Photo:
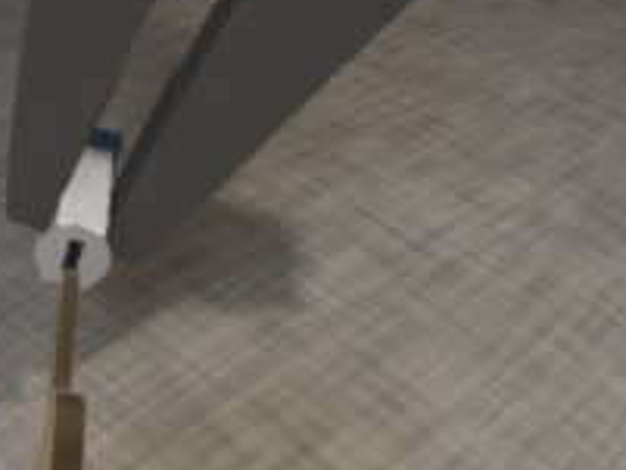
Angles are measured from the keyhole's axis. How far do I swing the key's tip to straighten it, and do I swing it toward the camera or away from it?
6°, away from the camera
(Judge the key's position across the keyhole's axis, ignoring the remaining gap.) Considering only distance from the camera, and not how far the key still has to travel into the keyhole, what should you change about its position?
Move it farther from the camera
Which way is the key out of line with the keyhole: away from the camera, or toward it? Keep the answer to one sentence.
It is out of line toward the camera.
